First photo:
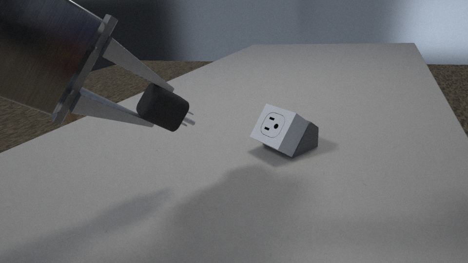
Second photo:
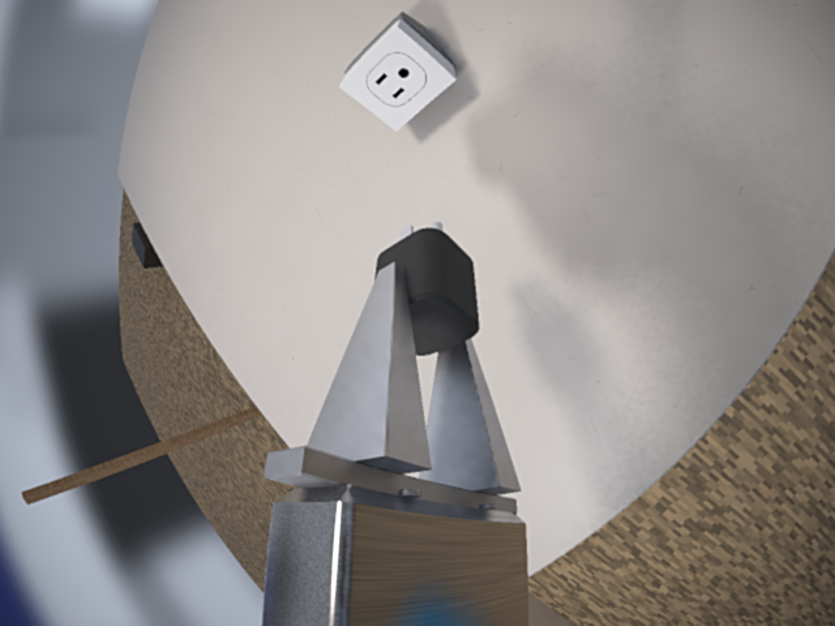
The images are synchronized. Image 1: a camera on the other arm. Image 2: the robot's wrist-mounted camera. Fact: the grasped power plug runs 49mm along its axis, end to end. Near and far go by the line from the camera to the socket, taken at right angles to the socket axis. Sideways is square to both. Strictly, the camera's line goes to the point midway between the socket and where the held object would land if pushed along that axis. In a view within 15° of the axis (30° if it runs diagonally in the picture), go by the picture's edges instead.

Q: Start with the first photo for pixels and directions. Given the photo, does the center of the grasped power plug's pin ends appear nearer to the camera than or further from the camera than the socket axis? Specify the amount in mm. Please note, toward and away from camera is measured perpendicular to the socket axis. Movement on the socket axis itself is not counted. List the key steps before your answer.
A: The first photo: tip at (191, 121), socket at (272, 124)
The second photo: tip at (425, 231), socket at (396, 80)
Let g be the gap along the axis, d the offset away from the first photo's camera, and s the offset downward in the first photo
s ≈ 37.1 mm
In the first photo it looks 67.6 mm out along the axis: 0.69 g + 0.72 d - 0.06 s = 67.6
In the second photo it looks 24.0 mm across the axis (right is positive): -0.57 d + 0.82 s = 24.0
Solving: g = 89.4 mm, d = 11.3 mm
=> Further, 11.3 mm
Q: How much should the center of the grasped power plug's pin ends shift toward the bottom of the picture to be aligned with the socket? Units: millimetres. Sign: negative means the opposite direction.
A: -37.1
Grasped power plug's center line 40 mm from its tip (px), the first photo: (156, 104)
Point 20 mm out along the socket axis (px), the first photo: (261, 118)
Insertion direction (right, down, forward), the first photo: [0.67, 0.35, 0.65]
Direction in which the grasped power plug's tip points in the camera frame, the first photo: [0.67, 0.35, 0.65]
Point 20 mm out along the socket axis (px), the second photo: (393, 92)
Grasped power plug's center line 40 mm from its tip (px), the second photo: (425, 308)
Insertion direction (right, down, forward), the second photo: [0.02, -0.81, 0.59]
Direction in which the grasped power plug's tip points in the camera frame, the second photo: [0.02, -0.81, 0.59]
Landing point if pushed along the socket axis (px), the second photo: (426, 133)
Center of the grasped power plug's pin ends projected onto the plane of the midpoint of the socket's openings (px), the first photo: (250, 149)
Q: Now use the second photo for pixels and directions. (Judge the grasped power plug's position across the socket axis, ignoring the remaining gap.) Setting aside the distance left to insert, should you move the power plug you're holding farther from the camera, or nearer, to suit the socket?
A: Nearer
